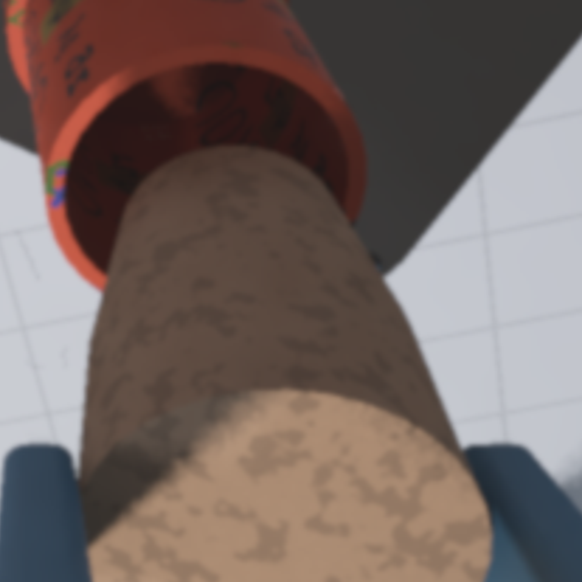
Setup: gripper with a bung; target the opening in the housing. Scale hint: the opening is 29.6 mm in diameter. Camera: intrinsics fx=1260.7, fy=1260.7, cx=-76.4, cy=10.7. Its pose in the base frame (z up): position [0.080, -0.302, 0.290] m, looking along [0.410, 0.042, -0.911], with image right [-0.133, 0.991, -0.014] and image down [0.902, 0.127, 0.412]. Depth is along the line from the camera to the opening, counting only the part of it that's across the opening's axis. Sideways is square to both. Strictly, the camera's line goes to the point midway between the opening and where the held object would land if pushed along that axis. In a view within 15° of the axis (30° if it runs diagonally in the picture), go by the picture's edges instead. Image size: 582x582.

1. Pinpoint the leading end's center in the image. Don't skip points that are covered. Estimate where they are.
[229, 238]

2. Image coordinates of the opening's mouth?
[205, 189]

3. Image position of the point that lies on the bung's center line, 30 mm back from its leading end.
[262, 453]

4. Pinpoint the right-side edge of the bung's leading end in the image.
[338, 212]

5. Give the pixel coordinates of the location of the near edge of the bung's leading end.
[199, 150]

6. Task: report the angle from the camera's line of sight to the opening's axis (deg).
34°

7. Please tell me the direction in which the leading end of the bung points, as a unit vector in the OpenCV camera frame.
[0.13, -0.43, 0.90]

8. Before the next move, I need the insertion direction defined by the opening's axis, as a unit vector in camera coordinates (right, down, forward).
[0.01, -0.41, 0.91]

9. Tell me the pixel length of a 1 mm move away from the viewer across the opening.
8.1

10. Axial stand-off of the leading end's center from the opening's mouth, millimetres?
2.9 mm

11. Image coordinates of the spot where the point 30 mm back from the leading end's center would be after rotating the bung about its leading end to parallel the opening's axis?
[305, 450]

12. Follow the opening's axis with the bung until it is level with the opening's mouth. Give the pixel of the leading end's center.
[224, 222]

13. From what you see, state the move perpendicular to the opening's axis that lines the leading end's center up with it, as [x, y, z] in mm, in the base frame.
[-3.8, -2.9, 0.0]

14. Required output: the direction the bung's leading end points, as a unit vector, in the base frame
[-0.03, 0.11, -0.99]

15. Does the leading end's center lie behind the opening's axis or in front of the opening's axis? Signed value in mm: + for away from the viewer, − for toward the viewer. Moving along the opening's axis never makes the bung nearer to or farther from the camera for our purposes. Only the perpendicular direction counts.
4.7

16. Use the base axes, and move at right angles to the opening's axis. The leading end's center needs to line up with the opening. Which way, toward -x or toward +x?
-x

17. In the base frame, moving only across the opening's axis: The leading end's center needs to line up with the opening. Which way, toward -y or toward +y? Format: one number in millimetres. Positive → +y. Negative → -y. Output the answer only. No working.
-2.9

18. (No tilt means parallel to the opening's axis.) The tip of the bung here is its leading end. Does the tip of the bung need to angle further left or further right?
Further left

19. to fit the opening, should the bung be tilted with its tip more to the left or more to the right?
left

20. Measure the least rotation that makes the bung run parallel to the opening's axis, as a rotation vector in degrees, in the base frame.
[-6, -2, 0]
